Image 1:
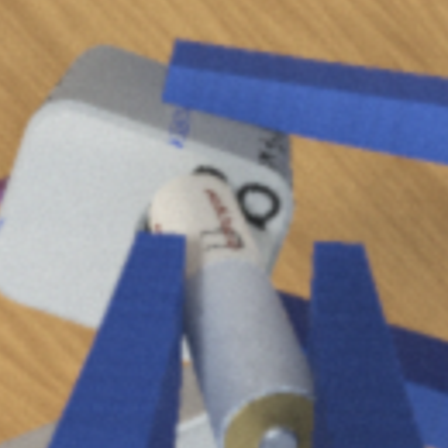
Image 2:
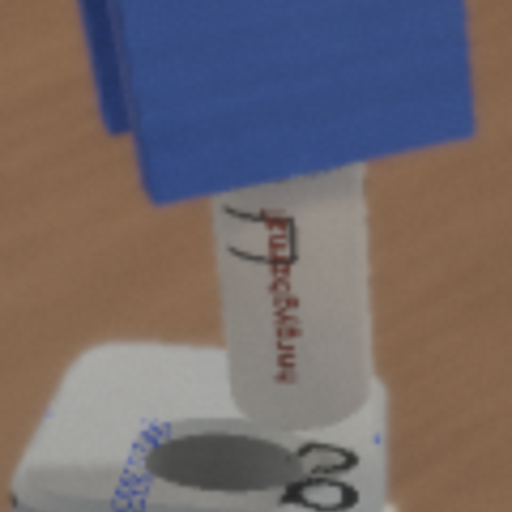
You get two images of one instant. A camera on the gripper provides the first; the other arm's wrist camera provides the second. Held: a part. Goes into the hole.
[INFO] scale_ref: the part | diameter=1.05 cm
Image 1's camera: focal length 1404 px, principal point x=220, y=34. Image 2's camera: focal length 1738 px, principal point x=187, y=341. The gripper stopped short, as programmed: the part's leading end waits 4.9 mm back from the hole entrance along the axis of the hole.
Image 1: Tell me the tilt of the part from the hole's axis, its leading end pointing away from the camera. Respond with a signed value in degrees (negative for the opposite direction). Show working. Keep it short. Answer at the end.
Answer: Leading end at x=192, y=211
30 mm back along its center line: x=244, y=352
If it were straight, that would be at x=175, y=302
The difference has a component of 41.9 px away from the camera
At about 9.73 px/mm, that's 41.9 / 9.73 = 4.3 mm
Its back end leans asin(4.3 / 30) = 8° that way, so its leading end points toward the camera
Answer: -8
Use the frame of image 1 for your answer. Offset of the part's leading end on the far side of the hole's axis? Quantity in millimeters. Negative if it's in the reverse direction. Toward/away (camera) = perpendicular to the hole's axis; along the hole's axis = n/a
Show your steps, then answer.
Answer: Image 1: leading end at x=192, y=211, hole at x=190, y=243
Image 2: leading end at x=301, y=390, hole at x=224, y=452
Let g be the gap along the axis, d the offset away from image 1's camera, and s the offset to the right in image 1
s ≈ -0.4 mm
In image 1 it looks -3.7 mm out along the axis: 0.31 g + 0.95 d = -3.7
In image 2 it looks 4.9 mm out along the axis: 0.92 g - 0.03 d - 0.39 s = 4.9
Solving: g = 5.0 mm, d = -5.5 mm
Answer: -5.5
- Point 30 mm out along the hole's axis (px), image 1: x=173, y=336
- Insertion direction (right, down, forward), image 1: [0.04, -0.17, 0.99]
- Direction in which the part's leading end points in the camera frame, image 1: [-0.19, -0.34, 0.92]
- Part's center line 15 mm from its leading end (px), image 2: x=289, y=215
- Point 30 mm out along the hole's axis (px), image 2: x=244, y=49
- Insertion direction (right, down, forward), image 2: [-0.04, 0.94, 0.34]
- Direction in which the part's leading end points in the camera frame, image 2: [0.10, 0.82, 0.57]
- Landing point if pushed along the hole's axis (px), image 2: x=297, y=452
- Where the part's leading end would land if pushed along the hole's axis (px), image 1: x=195, y=200
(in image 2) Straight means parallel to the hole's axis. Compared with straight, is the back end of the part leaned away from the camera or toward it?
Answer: Toward the camera
